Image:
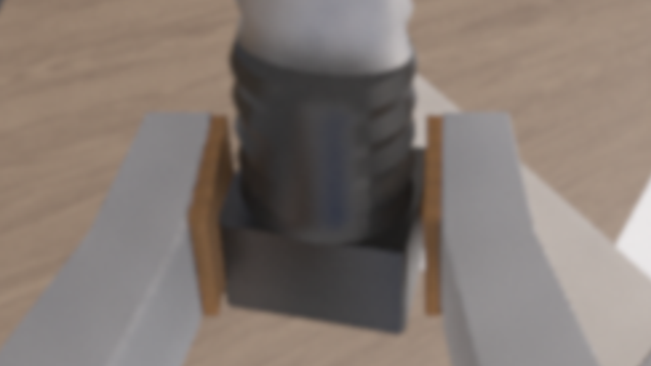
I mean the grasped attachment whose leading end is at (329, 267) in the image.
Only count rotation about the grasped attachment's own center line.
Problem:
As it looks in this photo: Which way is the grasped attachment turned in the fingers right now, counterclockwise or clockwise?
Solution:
Clockwise

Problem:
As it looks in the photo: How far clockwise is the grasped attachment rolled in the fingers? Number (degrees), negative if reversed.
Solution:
9

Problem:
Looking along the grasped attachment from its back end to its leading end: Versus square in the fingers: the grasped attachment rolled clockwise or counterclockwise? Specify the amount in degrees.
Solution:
Clockwise, 9°

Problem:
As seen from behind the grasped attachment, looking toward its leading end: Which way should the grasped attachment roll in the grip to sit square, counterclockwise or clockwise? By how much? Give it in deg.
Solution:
Counterclockwise, 9°

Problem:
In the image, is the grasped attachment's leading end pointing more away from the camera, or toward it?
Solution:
Away
